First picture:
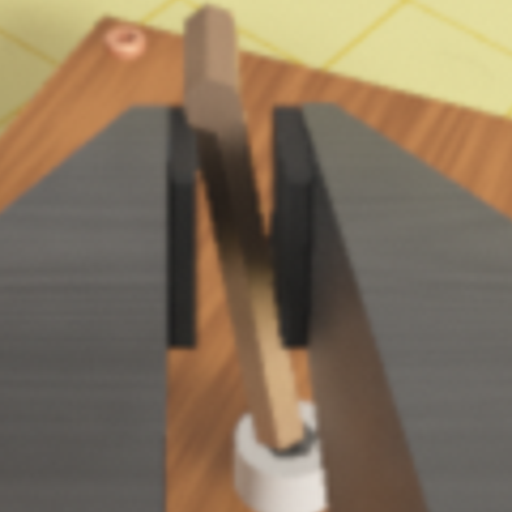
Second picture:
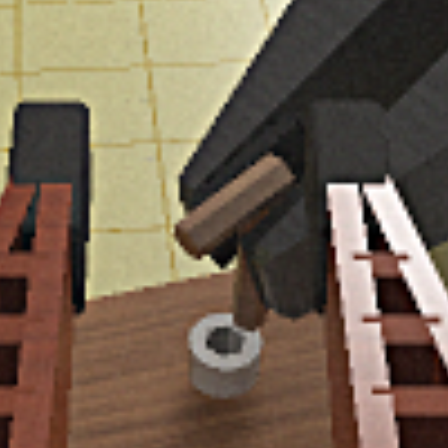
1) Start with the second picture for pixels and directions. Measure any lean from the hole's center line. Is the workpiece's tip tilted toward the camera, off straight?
No.

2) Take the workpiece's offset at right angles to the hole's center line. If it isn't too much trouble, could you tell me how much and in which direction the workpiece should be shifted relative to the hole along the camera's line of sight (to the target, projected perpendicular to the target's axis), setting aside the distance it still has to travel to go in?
1 mm toward the camera

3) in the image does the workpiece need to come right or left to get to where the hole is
left

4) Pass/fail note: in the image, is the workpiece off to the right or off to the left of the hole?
Off to the right

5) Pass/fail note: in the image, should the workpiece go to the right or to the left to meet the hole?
To the left
